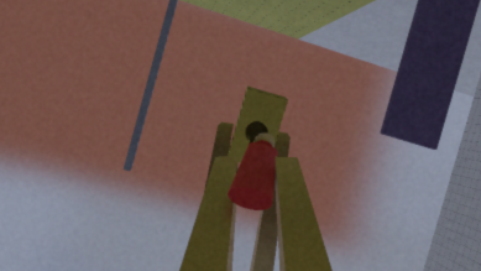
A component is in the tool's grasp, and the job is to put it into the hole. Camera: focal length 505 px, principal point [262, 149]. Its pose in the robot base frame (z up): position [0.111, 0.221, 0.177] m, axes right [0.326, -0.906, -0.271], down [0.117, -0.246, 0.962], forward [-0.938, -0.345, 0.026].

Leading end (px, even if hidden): [264, 142]
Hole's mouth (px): [256, 132]
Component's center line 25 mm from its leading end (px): [260, 156]
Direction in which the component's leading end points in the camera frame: [0.05, -0.19, 0.98]
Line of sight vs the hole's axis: 8.1 deg

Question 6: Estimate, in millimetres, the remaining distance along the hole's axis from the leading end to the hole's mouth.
Can't tell exactly from nearly end-on: probably 2 to 24 mm. A look from the side would help.
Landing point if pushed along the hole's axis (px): [263, 136]
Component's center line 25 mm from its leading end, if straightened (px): [267, 155]
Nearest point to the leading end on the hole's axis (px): [257, 138]

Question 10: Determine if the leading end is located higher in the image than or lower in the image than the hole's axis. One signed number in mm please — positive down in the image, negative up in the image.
2

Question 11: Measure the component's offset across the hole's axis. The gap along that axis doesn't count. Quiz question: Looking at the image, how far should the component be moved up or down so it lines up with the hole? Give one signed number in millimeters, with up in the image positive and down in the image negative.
+2 mm

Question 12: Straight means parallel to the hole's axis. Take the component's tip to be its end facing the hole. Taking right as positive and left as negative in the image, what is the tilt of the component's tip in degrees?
4.8°

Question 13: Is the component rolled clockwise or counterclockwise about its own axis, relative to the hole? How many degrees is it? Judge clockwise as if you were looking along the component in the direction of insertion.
2.2 deg counterclockwise

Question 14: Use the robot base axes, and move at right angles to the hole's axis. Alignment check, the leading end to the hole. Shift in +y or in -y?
+y

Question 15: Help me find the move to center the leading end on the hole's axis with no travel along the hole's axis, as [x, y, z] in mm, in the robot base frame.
[-0.7, 2.9, -0.9]

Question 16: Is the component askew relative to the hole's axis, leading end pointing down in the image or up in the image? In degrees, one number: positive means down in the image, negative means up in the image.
-1.2

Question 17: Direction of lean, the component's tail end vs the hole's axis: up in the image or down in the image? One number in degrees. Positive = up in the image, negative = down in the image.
-1.2
